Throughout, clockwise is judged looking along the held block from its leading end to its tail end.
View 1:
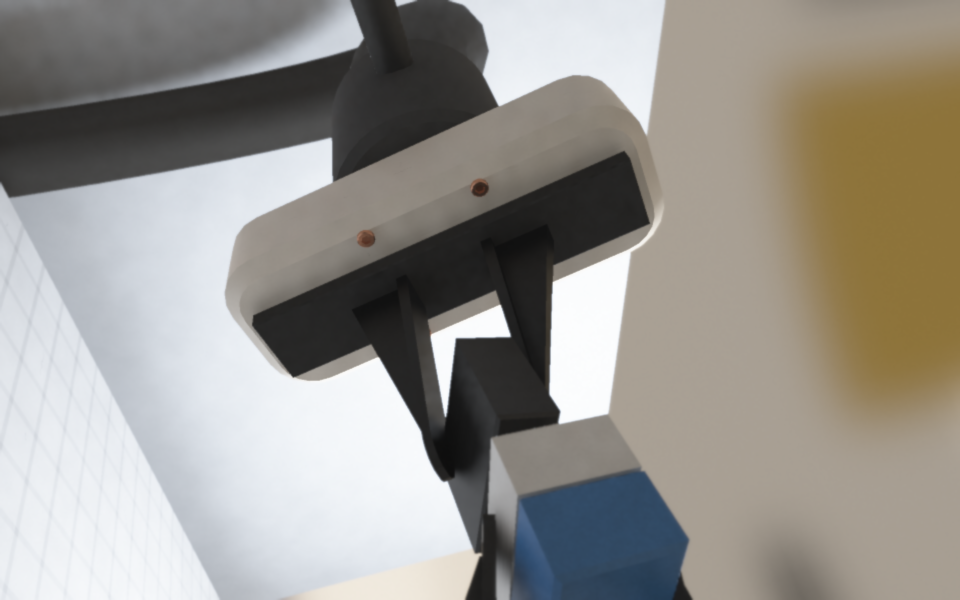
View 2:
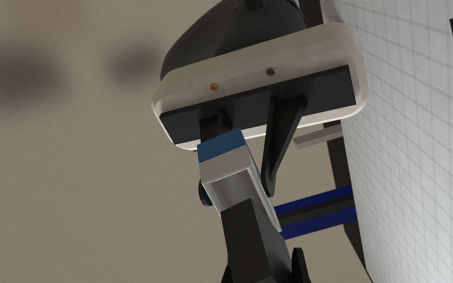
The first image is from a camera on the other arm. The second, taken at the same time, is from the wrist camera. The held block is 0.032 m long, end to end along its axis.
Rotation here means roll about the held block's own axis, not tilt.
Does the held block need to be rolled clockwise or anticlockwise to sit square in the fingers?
Anticlockwise

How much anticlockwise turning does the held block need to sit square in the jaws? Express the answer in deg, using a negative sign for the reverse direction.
31

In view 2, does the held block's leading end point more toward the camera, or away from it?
Away

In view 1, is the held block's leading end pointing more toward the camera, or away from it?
Toward
